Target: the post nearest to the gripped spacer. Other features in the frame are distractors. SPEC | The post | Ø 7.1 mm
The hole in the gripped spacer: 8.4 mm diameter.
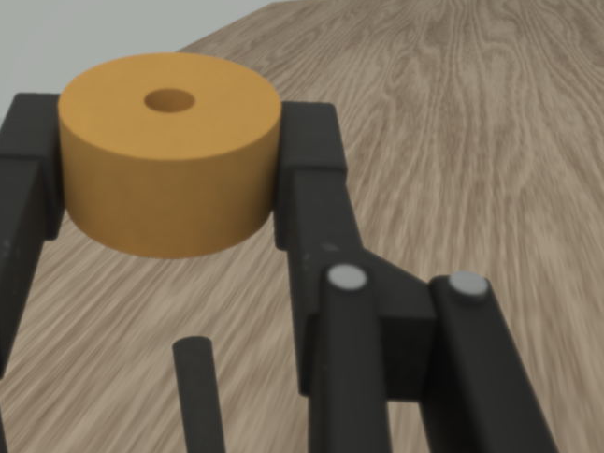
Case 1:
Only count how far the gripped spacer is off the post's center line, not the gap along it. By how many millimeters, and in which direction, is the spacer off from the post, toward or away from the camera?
1.7 mm away from the camera
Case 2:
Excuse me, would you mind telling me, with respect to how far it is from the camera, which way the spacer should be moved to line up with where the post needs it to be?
Nearer the camera
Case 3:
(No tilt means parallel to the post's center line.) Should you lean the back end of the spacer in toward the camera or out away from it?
away
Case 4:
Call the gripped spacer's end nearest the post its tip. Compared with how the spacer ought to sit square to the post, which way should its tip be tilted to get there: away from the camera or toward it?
Toward it
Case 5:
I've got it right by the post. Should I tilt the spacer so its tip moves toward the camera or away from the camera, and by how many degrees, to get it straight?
Tip toward the camera, 19.3°
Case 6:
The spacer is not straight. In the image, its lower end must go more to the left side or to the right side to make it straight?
right
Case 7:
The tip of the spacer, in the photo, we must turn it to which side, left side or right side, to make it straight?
right
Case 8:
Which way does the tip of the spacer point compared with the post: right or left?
Left
